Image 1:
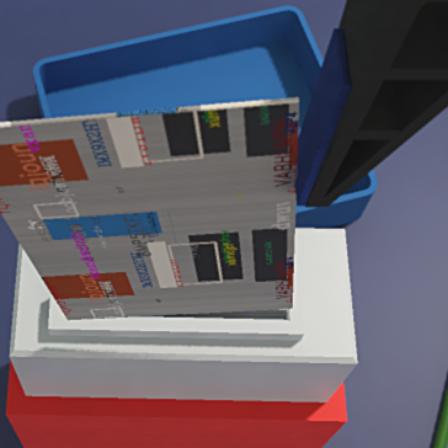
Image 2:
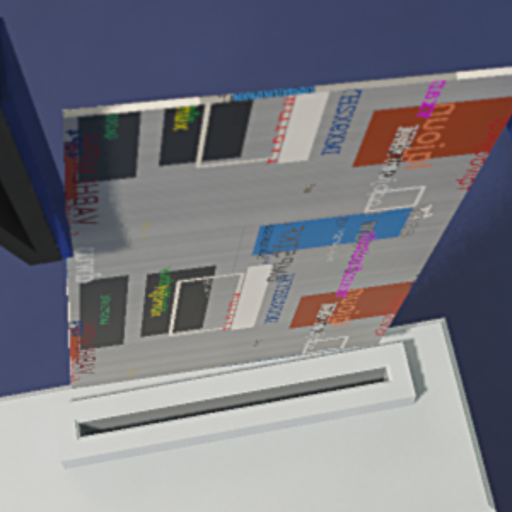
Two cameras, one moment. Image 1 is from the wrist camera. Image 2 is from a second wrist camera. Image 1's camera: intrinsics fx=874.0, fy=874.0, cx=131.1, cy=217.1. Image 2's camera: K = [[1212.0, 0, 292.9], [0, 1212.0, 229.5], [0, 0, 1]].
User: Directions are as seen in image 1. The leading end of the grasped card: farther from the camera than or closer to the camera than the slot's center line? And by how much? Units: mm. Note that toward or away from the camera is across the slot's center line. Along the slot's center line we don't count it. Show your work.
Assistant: Image 1: bottom at [178, 313], slot at [176, 311]
Image 2: bottom at [228, 364], slot at [235, 400]
Let g be the gap along the axis, d the offset away from image 1's camera, and s the offset to the right in image 1
s ≈ 0.6 mm
In image 1 it looks -0.3 mm out along the axis: 0.34 g + 0.94 d = -0.3
In image 2 it looks 6.3 mm out along the axis: 0.31 g - 0.95 d + 0.09 s = 6.3
Solving: g = 9.1 mm, d = -3.6 mm
=> 3.6 mm closer
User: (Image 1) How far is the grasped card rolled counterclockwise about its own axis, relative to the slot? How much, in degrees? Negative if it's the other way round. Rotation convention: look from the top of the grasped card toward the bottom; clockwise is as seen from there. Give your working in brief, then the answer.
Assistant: Across its bottom, its midline runs from [73, 318] to [286, 307]
Matched to the slot, that would run from [73, 316] to [286, 309]
So it's rolled about 1° counterclockwise
=> 1
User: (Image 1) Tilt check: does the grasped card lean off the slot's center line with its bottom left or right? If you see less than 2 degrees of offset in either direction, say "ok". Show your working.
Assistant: Bottom at [178, 313]
50 mm back along its center line: [150, 219]
If it were straight, that would be at [191, 222]
The difference has a component of 40.3 px left
At about 5.31 px/mm, that's 40.3 / 5.31 = 7.6 mm
Its top leans asin(7.6 / 50) = 9° that way, so its bottom points right
=> right
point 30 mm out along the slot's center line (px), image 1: [182, 264]
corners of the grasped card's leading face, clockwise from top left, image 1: [73, 316], [286, 305], [286, 309], [73, 320]
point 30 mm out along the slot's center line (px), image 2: [226, 340]
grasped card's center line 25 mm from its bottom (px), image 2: [245, 307]
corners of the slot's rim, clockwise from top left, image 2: [78, 421], [386, 365], [389, 379], [79, 436]
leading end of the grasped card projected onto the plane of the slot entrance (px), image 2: [231, 381]
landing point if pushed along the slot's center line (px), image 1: [176, 325]
